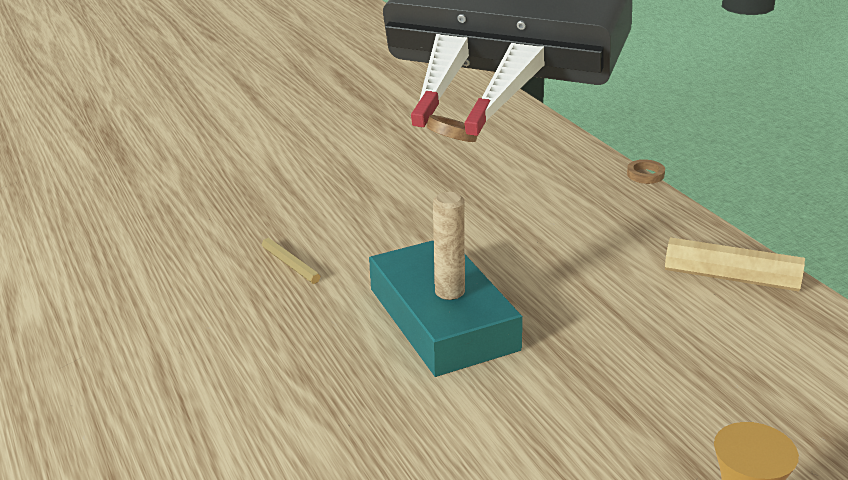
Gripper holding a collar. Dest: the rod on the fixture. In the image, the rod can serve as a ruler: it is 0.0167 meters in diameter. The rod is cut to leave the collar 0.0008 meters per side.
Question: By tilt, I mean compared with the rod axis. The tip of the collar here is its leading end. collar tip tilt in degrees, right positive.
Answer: -17
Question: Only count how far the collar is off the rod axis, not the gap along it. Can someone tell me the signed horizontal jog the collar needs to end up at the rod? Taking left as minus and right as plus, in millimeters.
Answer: -2 mm
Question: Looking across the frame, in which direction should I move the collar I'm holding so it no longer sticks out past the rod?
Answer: To the left.
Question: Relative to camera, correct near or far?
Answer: Near
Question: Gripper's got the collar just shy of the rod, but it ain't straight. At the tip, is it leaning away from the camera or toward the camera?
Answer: Toward
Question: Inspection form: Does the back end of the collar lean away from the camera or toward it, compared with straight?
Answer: The back end leans 17° away from the camera.
